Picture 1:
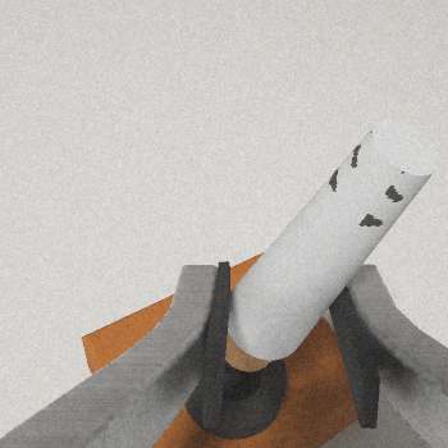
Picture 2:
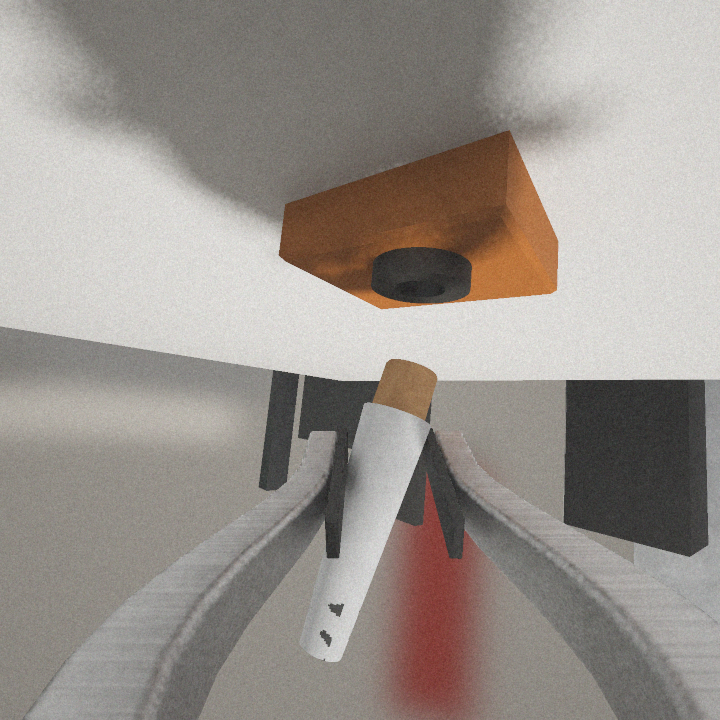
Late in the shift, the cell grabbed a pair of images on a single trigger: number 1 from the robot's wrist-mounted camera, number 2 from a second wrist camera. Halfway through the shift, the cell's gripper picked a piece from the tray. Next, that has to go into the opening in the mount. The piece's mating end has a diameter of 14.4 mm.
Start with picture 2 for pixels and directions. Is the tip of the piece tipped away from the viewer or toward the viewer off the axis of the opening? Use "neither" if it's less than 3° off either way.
Away
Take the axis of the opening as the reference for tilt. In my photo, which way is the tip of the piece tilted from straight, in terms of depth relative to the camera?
Away from the camera
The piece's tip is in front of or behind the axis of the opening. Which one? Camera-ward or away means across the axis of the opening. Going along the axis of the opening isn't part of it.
In front
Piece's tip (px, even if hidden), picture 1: [245, 341]
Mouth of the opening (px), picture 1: [234, 374]
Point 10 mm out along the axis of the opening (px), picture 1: [237, 354]
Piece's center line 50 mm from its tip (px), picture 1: [343, 221]
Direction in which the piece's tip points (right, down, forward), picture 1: [-0.32, 0.62, 0.72]
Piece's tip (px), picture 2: [412, 369]
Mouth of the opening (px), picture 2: [419, 289]
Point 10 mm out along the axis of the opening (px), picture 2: [417, 323]
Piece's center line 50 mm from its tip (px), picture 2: [348, 563]
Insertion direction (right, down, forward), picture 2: [0.09, -0.99, 0.13]
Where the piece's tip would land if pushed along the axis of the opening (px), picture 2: [418, 283]
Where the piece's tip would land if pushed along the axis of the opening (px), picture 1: [237, 391]
